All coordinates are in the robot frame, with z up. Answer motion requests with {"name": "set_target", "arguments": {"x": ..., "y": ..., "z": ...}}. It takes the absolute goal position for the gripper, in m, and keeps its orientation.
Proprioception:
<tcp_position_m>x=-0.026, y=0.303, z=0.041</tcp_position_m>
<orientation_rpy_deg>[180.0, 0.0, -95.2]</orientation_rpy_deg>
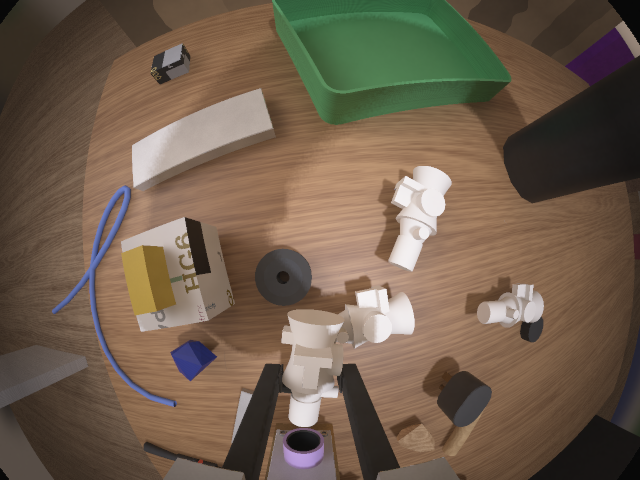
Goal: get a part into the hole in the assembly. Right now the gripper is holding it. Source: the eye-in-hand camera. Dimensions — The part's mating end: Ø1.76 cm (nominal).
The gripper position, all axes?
x=-0.026, y=0.303, z=0.041
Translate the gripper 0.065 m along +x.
{"name": "set_target", "arguments": {"x": 0.039, "y": 0.303, "z": 0.041}}
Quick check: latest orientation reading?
[180.0, 0.0, -95.2]
